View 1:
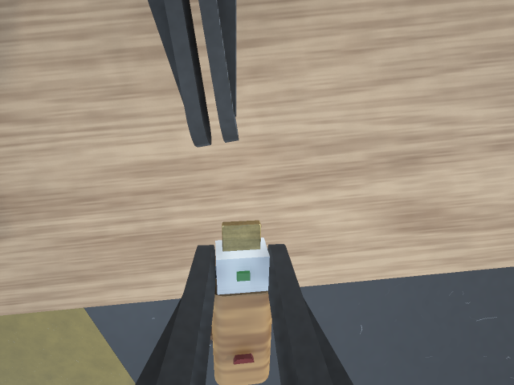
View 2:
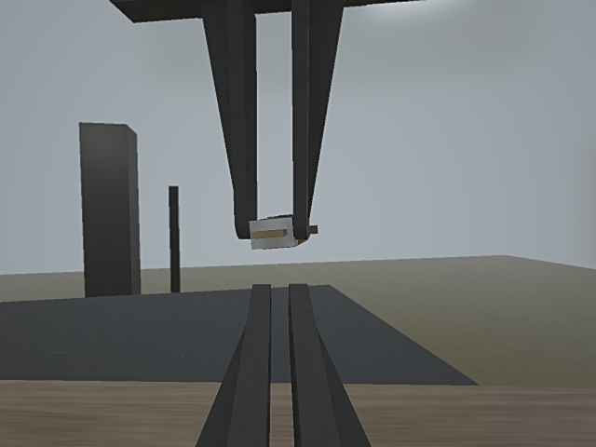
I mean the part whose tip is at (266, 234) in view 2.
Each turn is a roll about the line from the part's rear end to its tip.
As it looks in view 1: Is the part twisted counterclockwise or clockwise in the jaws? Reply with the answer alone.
Counterclockwise

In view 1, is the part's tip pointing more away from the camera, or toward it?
Toward

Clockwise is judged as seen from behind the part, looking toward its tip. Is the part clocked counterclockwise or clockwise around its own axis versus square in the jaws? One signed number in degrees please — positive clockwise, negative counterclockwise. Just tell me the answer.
5

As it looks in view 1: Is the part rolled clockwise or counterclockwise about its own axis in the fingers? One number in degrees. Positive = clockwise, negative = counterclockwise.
-5

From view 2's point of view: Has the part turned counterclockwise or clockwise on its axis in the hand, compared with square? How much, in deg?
Counterclockwise, 5°
